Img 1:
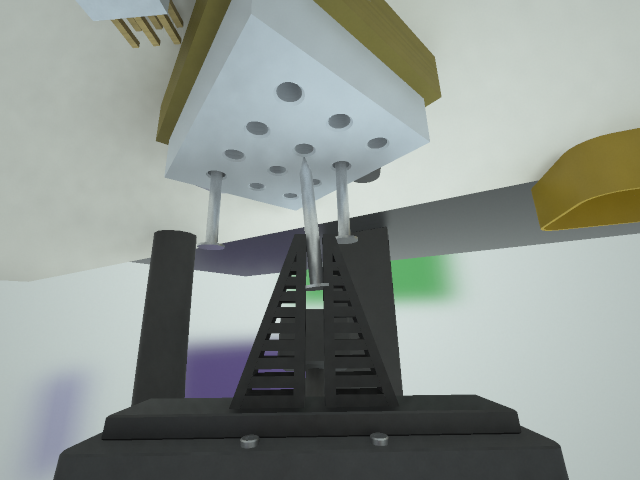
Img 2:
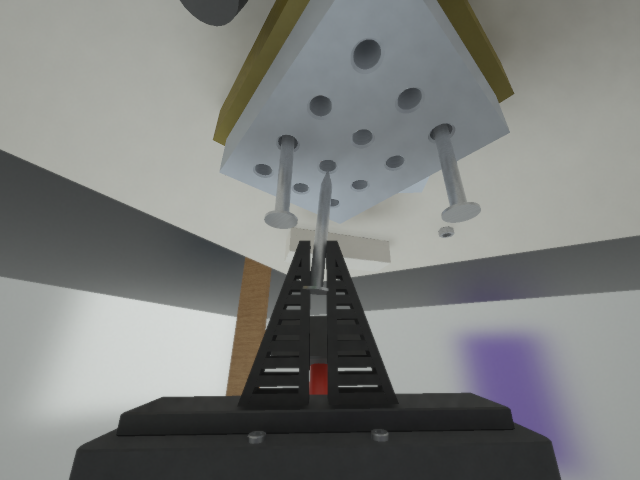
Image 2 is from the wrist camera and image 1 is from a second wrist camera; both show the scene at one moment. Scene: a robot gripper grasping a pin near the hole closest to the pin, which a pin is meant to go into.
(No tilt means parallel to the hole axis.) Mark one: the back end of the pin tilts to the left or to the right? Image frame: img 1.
right

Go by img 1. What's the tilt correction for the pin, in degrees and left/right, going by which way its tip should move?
5° right

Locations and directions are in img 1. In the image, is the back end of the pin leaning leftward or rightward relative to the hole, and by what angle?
Rightward, 5°

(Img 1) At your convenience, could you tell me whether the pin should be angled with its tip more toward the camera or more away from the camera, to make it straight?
Toward
